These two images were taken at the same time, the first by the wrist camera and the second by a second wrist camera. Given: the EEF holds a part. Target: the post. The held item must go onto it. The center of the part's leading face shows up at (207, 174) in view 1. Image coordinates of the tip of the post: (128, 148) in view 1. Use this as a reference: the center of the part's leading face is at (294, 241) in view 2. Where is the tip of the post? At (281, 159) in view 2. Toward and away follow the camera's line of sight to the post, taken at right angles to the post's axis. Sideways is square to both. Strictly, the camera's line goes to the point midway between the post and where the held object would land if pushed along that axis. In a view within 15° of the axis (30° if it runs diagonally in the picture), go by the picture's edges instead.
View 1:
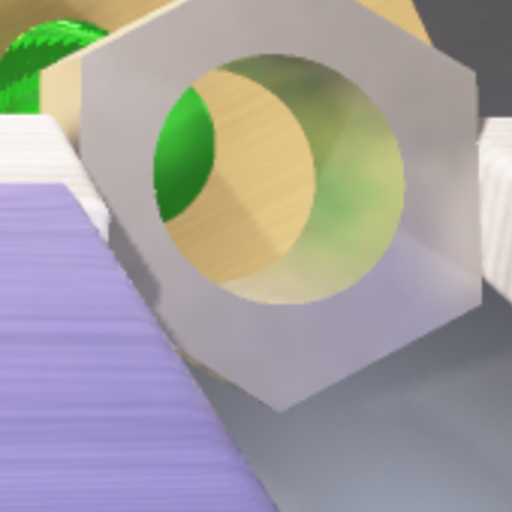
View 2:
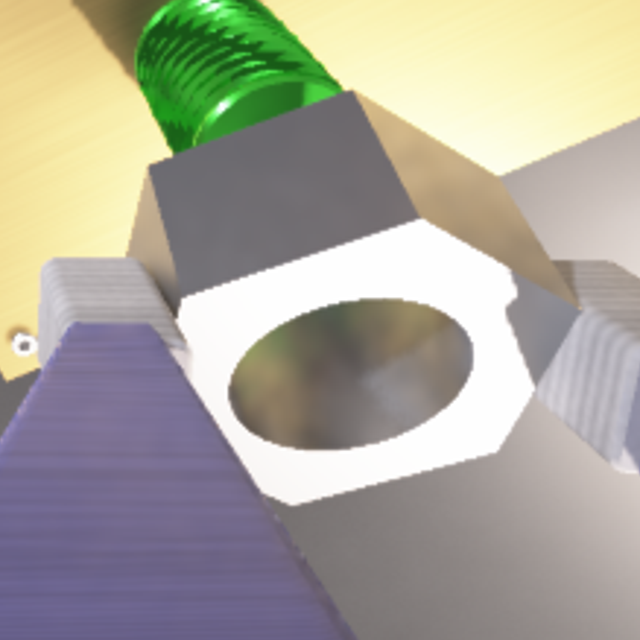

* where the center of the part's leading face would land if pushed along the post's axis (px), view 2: (249, 171)
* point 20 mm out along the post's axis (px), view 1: (187, 202)
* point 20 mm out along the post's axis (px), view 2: (348, 252)
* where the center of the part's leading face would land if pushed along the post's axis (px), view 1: (159, 136)
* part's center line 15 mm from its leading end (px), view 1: (268, 177)

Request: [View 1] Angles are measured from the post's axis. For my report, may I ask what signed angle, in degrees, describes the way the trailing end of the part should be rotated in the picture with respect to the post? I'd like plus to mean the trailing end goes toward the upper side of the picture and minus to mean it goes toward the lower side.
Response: -14°

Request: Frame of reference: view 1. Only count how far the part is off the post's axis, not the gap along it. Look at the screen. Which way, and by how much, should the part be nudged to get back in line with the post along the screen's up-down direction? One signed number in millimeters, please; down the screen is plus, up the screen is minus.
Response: +1.4 mm

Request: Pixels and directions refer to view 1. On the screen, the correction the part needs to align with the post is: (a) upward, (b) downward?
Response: (b) downward
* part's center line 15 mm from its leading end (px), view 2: (342, 361)

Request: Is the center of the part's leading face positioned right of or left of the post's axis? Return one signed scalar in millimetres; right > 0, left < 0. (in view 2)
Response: -3.4
